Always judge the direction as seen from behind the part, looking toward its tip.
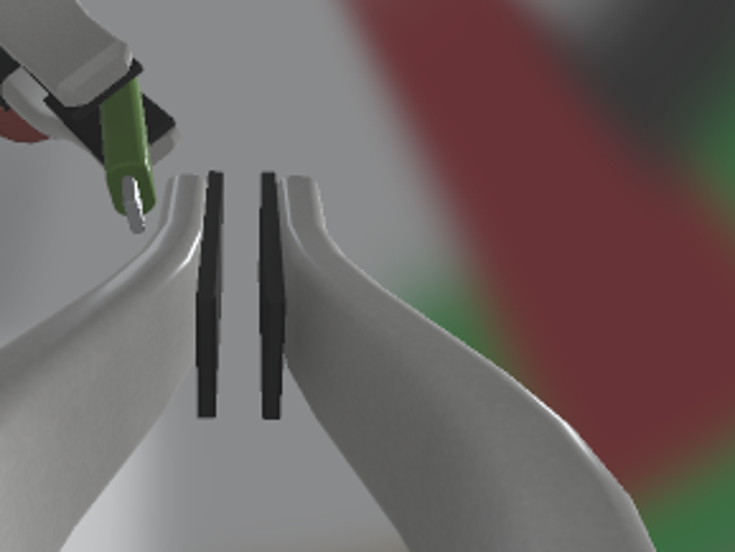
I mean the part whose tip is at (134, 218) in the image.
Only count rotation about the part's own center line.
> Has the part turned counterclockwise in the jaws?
Yes
